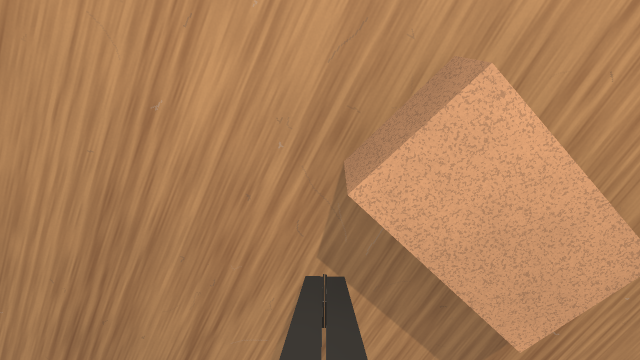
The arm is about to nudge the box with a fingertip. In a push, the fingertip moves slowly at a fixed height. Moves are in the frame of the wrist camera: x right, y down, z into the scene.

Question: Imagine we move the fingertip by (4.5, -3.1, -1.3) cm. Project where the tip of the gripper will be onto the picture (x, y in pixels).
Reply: (444, 214)

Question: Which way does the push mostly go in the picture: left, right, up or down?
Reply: right

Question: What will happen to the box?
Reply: It slides along with almost no turn.
